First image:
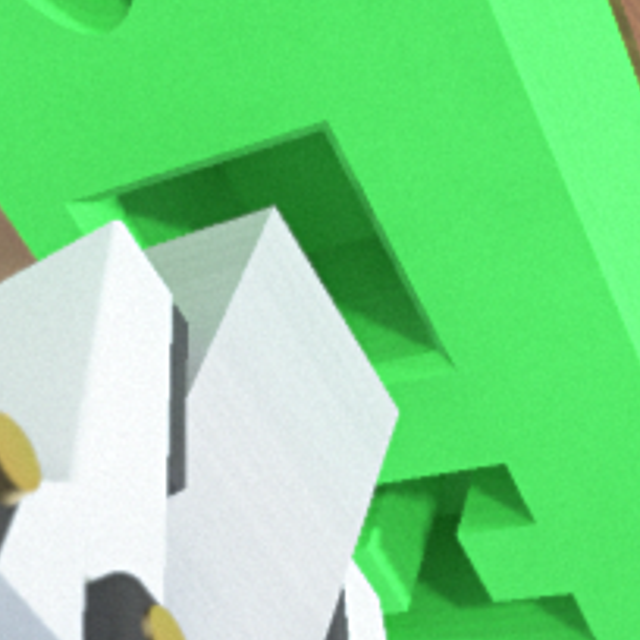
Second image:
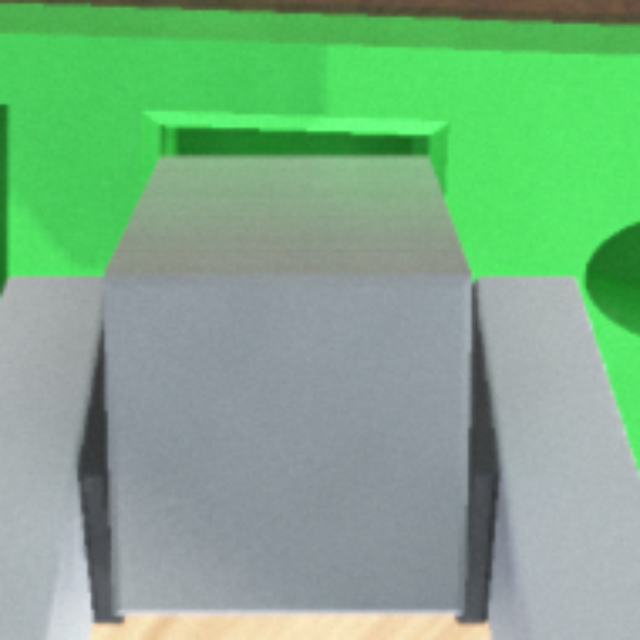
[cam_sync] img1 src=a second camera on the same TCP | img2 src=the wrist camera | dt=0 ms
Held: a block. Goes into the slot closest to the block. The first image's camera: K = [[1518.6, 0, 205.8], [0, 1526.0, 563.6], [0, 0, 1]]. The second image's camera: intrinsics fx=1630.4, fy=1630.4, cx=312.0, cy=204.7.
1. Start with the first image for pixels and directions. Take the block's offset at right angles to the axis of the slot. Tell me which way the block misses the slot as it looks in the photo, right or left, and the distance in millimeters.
Left, 0.6 millimeters
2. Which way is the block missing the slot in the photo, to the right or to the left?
It's missing it to the left.
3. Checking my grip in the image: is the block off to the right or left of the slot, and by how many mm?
Left, 0.6 mm
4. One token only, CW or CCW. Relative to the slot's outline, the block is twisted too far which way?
CCW
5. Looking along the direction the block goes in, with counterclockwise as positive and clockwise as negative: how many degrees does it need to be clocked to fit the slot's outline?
-2°
